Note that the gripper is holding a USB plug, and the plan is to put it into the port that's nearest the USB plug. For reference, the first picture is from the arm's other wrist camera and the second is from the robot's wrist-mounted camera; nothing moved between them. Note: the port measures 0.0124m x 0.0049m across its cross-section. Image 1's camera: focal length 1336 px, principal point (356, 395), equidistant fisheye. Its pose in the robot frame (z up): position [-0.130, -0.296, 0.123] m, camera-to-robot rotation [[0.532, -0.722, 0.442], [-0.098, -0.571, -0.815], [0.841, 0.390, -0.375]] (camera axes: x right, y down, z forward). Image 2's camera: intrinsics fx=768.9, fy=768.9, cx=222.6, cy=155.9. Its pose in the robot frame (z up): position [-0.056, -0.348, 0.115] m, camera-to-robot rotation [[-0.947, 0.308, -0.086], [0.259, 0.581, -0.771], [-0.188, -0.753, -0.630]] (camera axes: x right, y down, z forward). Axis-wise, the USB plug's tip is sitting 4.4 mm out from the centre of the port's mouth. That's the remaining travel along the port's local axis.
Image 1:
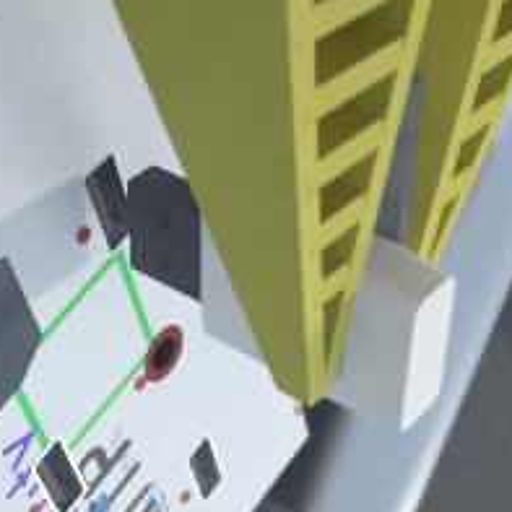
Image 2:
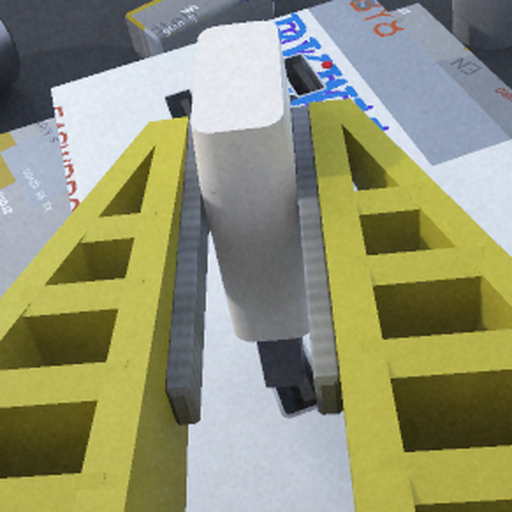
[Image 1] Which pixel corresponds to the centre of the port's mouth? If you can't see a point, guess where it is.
(111, 203)
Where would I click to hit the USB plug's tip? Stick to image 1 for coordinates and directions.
(140, 216)
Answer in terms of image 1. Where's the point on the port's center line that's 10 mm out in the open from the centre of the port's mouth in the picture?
(179, 232)
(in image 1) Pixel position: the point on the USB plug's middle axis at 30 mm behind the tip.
(361, 322)
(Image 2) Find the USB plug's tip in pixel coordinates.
(283, 343)
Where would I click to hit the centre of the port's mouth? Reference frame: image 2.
(288, 365)
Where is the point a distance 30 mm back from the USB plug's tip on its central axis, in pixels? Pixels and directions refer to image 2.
(249, 144)
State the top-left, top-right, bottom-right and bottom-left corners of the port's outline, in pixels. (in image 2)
(254, 333), (291, 320), (326, 401), (286, 415)
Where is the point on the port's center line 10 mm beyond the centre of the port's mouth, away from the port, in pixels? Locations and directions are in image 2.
(276, 314)
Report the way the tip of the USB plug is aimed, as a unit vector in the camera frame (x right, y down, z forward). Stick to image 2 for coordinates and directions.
[0.15, 0.77, 0.62]
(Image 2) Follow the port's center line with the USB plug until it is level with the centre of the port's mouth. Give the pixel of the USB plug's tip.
(288, 365)
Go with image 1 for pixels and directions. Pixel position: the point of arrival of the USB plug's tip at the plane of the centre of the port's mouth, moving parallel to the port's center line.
(111, 203)
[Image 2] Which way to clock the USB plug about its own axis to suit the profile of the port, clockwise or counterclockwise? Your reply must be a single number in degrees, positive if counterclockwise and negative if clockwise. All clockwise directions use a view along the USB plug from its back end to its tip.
16
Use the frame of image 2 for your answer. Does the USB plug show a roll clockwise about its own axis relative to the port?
Yes
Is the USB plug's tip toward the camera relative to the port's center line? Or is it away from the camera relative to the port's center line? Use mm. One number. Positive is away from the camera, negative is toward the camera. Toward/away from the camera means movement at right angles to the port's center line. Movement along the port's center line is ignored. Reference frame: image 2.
0
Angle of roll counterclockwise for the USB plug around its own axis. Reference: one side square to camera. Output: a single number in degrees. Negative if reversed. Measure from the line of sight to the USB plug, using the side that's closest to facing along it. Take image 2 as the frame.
-6
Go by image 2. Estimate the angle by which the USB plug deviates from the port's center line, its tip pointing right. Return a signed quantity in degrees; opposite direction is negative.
-2
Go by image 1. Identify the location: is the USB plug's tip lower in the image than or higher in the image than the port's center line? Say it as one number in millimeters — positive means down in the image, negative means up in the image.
0
